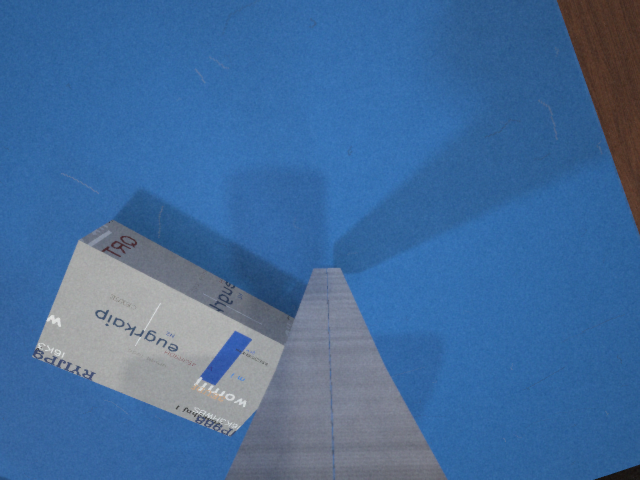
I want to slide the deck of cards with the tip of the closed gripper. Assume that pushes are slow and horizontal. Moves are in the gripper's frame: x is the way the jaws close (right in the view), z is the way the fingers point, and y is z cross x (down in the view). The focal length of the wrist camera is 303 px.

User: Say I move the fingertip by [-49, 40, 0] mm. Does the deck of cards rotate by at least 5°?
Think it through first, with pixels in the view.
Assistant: The push goes from [327, 281] to [220, 359].
In the view, it goes mostly left.
The center of mass is at [178, 340].
The push's line passes below the center of mass.
Pushing left, below the center of mass, turns it clockwise.
Answer: Yes

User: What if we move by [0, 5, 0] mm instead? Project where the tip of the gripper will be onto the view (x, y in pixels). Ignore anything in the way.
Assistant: [327, 293]

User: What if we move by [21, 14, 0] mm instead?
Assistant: [378, 309]

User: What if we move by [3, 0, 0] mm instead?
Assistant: [335, 281]

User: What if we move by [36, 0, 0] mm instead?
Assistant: [418, 278]
